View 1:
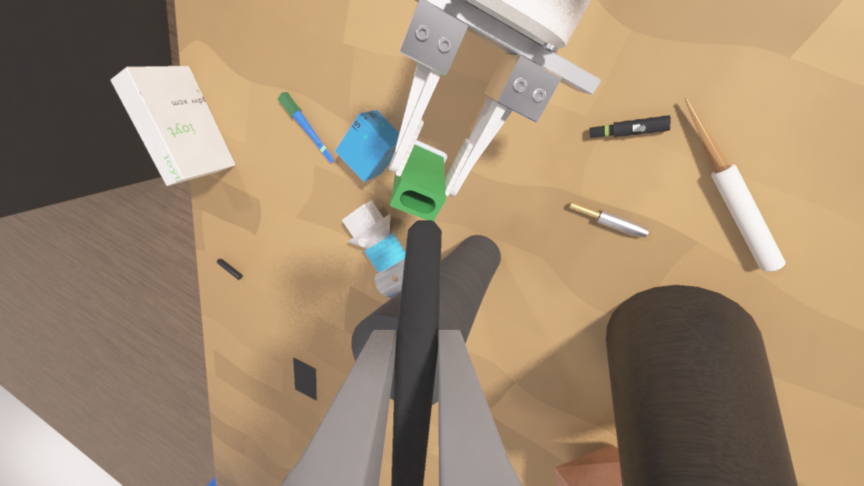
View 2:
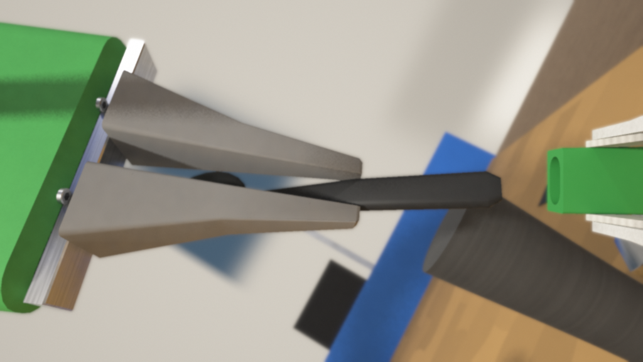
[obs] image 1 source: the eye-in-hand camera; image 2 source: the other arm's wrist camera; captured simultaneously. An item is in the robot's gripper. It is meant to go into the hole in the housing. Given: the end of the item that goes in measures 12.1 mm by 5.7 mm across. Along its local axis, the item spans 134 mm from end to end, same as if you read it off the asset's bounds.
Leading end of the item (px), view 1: x=425, y=223
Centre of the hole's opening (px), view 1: x=417, y=202
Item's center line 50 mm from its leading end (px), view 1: x=416, y=356
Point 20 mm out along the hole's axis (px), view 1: x=416, y=232
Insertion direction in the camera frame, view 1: [-0.01, -0.62, 0.78]
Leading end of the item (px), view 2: x=501, y=188
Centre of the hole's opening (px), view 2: x=554, y=180
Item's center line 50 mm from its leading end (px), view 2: x=347, y=195
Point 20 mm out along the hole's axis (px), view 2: x=484, y=180
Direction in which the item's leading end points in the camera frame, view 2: [0.92, -0.05, -0.40]
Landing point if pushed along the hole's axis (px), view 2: x=557, y=188
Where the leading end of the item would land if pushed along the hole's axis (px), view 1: x=425, y=200
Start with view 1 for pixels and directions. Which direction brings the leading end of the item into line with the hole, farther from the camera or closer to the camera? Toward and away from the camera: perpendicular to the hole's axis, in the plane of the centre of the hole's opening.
Farther
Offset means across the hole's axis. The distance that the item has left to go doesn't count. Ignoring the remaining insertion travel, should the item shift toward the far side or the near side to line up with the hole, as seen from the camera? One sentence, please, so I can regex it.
It should shift toward the far side.
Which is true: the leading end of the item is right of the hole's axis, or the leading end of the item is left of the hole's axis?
Right
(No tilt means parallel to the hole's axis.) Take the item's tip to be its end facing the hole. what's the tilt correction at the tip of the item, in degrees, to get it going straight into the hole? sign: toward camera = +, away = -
-12°
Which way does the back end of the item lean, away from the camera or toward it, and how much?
Away from the camera, 12 degrees.
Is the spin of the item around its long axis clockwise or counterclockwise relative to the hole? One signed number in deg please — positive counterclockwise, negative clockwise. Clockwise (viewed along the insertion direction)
+26
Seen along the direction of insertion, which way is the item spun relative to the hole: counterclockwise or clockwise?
It's spun counterclockwise.
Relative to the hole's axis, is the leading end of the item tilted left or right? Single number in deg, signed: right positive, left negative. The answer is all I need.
+2
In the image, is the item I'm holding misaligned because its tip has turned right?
Yes
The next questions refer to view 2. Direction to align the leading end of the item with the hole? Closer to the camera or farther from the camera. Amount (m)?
Farther, 0.002 m
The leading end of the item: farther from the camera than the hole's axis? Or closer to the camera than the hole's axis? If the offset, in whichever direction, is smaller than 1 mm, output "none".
Closer
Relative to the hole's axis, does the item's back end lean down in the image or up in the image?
Down
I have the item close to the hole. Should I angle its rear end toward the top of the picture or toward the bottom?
Top
